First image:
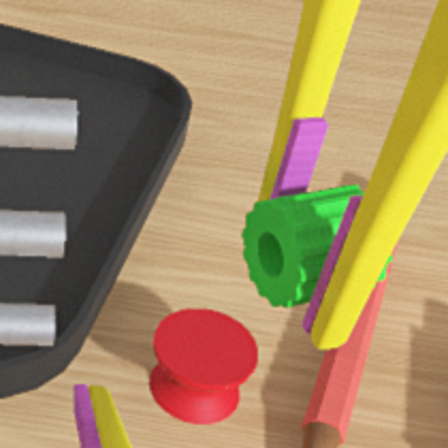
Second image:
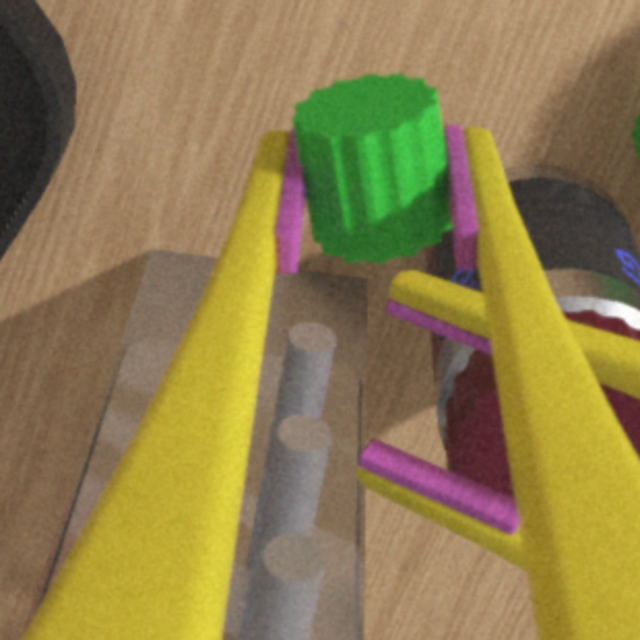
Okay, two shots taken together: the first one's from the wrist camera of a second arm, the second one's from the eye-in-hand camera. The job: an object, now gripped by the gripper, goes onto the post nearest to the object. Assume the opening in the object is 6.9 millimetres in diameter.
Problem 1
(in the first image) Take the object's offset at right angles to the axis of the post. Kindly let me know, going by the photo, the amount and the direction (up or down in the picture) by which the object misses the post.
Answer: Down, 1.8 mm

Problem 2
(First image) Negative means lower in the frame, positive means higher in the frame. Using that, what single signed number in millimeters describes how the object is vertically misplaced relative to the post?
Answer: -1.8 mm

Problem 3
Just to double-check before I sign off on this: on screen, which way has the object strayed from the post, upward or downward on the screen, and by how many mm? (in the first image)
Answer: Downward, 1.8 mm

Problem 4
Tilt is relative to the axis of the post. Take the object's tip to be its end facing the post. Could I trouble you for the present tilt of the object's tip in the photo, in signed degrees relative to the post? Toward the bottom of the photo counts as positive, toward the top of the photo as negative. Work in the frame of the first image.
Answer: +12°

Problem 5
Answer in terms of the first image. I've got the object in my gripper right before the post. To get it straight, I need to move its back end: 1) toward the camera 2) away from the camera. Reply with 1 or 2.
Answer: 1

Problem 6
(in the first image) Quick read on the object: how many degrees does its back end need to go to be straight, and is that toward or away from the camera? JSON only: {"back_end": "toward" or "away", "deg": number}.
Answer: {"back_end": "toward", "deg": 14}

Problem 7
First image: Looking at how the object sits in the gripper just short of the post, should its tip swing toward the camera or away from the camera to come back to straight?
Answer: Its tip should swing 14° away from the camera.

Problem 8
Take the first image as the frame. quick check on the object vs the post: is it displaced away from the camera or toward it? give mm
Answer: toward the camera, 4.0 mm

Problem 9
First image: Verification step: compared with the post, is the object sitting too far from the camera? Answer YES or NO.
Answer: NO

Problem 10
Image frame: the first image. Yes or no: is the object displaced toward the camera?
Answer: Yes
